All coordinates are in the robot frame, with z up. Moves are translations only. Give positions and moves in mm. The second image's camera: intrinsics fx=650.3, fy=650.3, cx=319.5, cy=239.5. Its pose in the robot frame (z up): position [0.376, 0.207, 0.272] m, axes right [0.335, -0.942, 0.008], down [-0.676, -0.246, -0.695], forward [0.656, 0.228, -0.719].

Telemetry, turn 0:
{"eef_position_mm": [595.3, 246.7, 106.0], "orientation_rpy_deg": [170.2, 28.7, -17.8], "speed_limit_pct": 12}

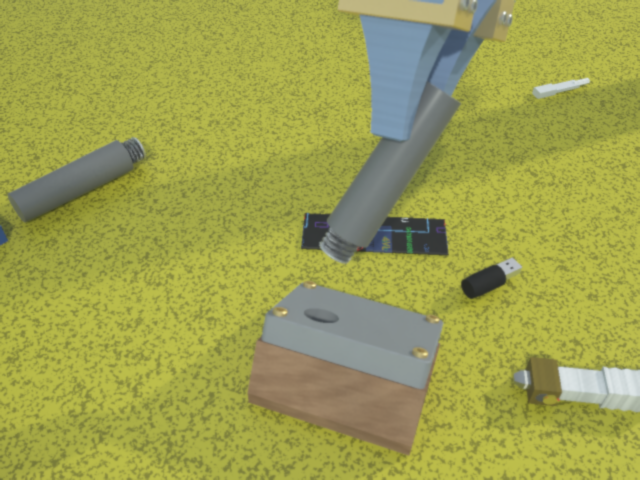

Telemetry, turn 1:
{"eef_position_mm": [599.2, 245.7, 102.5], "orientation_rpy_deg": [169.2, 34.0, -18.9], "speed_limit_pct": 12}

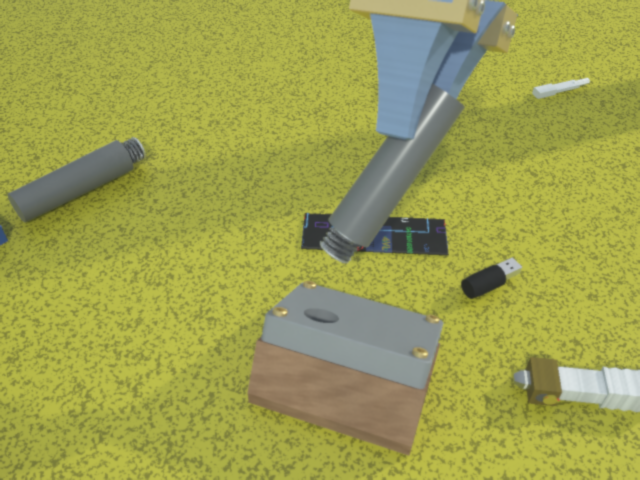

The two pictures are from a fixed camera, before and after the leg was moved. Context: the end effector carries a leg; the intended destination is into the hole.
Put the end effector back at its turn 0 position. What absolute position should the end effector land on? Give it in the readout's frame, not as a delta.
[595.3, 246.7, 106.0]

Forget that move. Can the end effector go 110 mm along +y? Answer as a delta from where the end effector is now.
[0.0, 110.0, 0.0]
